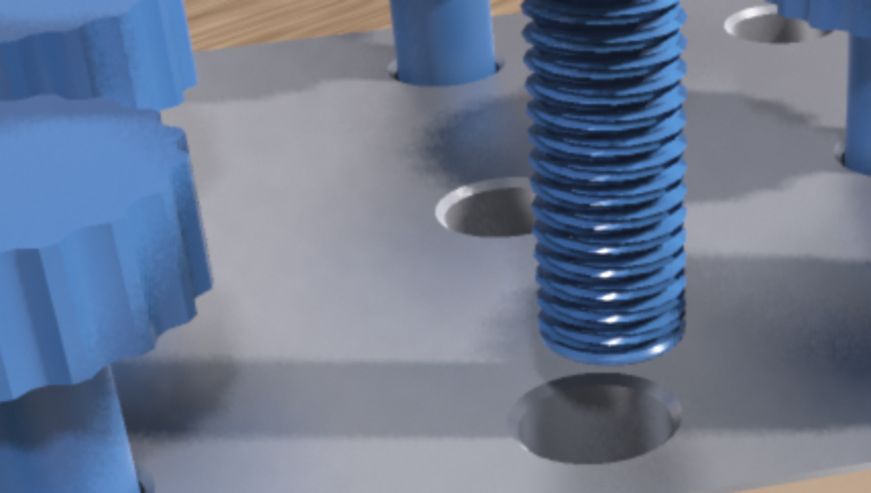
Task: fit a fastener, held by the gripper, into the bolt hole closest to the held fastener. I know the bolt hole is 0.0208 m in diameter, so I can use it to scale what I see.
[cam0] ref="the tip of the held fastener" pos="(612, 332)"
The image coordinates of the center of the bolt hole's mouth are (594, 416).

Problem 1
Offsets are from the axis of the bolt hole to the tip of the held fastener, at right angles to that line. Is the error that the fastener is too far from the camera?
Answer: Yes

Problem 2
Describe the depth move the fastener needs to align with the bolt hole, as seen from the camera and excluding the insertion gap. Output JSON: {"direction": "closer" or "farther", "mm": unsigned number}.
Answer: {"direction": "closer", "mm": 4.1}

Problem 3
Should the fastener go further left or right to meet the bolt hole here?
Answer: left

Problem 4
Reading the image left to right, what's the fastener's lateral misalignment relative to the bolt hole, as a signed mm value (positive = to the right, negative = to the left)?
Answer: +3.0 mm

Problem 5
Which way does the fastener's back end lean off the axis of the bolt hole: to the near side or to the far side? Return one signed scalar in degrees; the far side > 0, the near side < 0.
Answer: 1

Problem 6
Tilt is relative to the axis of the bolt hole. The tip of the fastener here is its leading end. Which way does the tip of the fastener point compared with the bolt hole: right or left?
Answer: Left

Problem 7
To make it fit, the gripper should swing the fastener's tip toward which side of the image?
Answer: Right

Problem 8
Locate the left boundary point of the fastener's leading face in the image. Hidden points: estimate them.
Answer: (543, 335)

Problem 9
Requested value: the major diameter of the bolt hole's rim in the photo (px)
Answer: 155

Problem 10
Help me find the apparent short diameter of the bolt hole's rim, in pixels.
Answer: 81

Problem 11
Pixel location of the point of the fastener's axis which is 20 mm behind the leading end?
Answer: (608, 191)

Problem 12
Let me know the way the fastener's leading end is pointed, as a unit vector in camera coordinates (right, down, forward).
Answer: [0.02, 0.85, 0.53]

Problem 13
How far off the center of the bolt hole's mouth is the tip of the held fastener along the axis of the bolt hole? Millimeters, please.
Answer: 10.3 mm

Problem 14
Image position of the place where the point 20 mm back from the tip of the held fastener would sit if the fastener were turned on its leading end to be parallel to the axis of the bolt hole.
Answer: (604, 192)

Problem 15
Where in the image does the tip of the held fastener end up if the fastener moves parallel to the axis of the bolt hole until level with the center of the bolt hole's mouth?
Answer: (616, 399)
